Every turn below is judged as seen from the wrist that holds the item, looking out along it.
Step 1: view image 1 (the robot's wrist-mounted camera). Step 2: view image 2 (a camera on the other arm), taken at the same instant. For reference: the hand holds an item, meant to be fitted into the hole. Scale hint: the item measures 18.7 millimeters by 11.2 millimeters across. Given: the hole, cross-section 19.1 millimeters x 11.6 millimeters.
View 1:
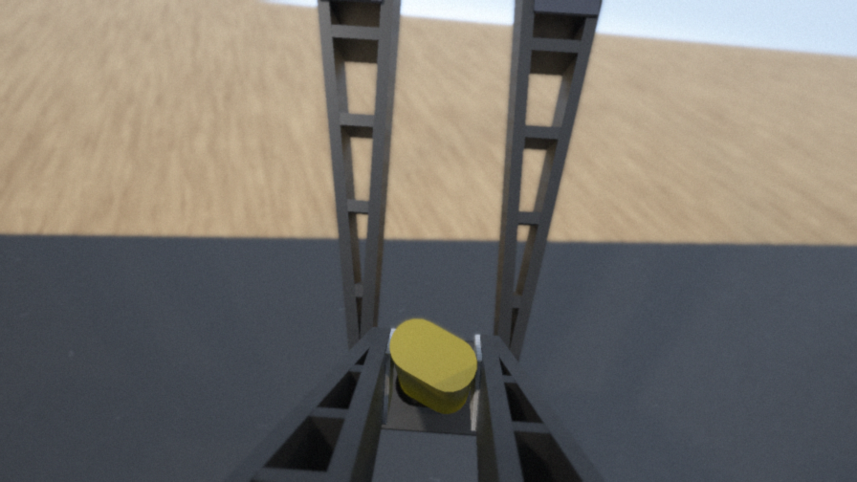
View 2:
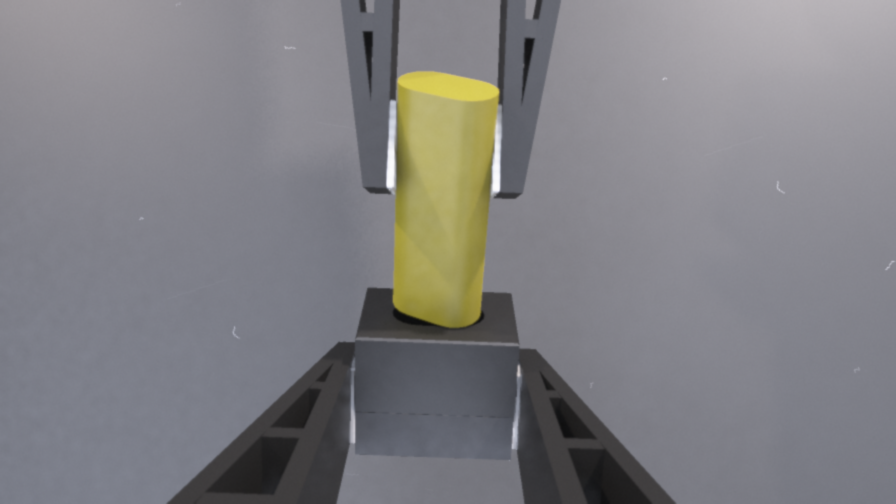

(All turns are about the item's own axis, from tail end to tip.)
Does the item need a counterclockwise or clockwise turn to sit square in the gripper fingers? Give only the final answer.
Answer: Counterclockwise
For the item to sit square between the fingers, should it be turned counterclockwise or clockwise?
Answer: Counterclockwise
